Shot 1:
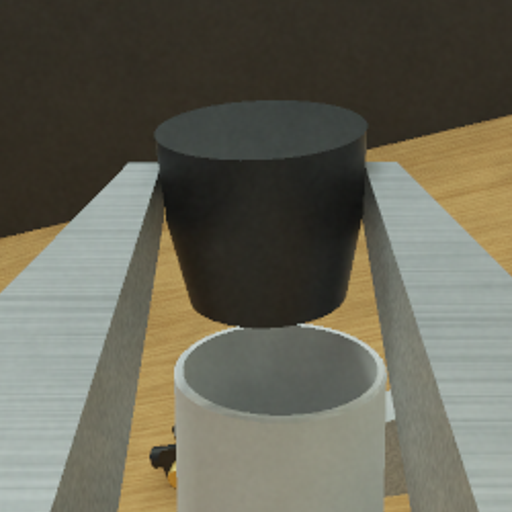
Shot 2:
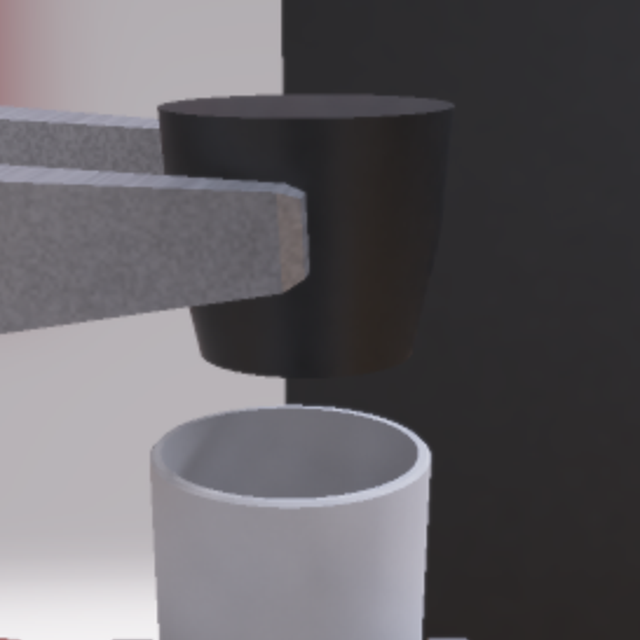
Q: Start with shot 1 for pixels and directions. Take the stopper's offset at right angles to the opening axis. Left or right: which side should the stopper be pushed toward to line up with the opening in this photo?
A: right
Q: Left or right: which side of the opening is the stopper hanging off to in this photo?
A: left
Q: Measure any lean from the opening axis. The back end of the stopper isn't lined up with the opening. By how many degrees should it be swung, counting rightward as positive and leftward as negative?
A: +2.2°
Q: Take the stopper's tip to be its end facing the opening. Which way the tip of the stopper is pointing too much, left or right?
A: It points too much to the right.
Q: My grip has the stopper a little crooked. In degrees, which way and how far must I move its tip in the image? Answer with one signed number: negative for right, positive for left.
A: 2.2°
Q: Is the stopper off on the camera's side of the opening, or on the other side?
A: the other side
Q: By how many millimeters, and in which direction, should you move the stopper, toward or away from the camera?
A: 1.4 mm toward the camera
